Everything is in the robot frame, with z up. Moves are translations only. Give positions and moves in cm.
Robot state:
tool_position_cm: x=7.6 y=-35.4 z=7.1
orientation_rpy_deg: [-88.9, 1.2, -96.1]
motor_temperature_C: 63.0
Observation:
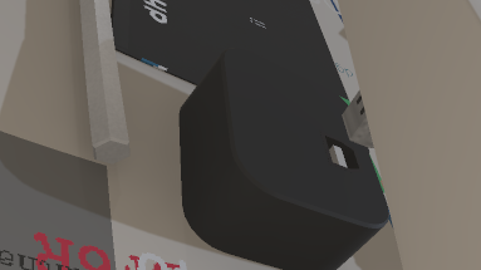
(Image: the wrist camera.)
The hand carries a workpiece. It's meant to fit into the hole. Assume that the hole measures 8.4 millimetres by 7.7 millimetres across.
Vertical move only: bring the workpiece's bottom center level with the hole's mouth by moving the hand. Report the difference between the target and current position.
x=0.0 y=0.0 z=-1.3

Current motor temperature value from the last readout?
63.0 C

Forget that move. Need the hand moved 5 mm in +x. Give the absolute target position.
x=8.1 y=-35.4 z=7.1
